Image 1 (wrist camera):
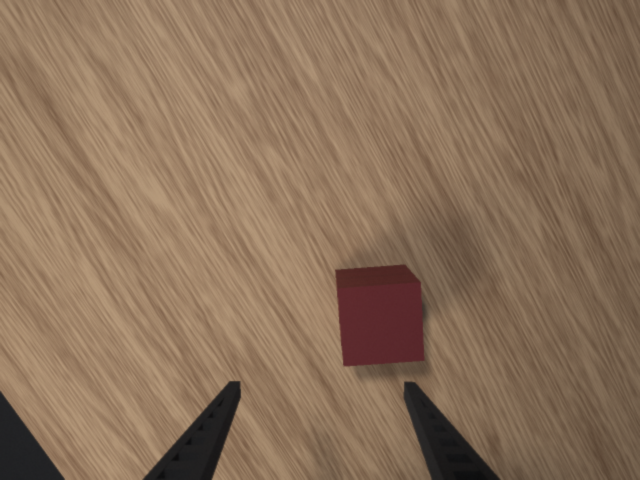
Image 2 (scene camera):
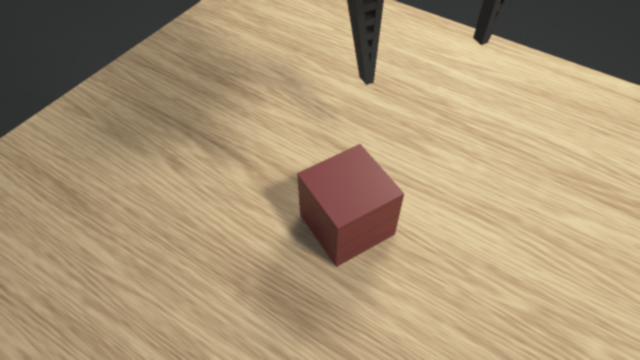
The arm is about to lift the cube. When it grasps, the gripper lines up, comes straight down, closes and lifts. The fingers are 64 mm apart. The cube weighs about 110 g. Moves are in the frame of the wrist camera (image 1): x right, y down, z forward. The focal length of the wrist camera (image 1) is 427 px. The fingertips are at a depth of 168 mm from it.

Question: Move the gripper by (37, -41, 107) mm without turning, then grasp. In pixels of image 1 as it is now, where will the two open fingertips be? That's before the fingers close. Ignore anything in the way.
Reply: (328, 268) and (428, 268)

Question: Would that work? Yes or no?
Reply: No

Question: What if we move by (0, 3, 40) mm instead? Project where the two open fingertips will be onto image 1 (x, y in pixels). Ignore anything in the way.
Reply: (255, 366) and (387, 366)

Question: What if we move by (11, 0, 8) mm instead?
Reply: (271, 382) and (427, 382)

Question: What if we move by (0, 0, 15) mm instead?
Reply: (247, 376) and (396, 377)

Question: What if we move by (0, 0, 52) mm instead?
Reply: (259, 353) and (384, 354)
